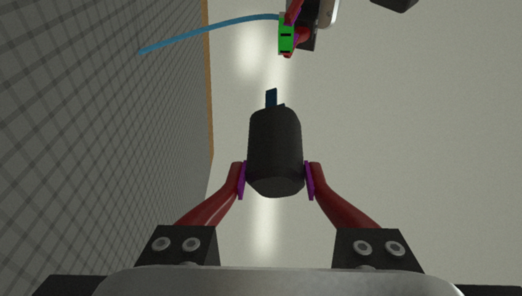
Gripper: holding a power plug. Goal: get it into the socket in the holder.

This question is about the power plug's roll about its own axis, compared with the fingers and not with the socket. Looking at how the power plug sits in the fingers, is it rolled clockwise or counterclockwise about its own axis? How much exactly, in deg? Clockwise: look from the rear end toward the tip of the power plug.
Counterclockwise, 22°
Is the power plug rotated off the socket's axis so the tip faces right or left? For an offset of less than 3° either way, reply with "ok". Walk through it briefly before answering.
Tip at [275, 97]
50 mm back along its center line: [275, 175]
If it were straight, that would be at [271, 175]
The difference has a component of 4.5 px right
At about 2.18 px/mm, that's 4.5 / 2.18 = 2.1 mm
Its rear end leans asin(2.1 / 50) = 2° that way, so its tip points left
So: ok
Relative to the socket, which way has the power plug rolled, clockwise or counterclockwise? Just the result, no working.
Counterclockwise
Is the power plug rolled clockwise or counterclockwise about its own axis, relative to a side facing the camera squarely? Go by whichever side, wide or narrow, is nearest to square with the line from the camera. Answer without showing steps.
Counterclockwise
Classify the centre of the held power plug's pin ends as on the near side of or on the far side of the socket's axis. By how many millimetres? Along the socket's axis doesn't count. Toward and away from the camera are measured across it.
Near side, 0.3 mm
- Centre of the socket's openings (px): [285, 43]
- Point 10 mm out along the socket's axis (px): [285, 52]
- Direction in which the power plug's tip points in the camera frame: [0.03, -0.83, 0.56]
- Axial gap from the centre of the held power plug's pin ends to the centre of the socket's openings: 51.7 mm
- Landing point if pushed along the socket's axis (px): [278, 43]
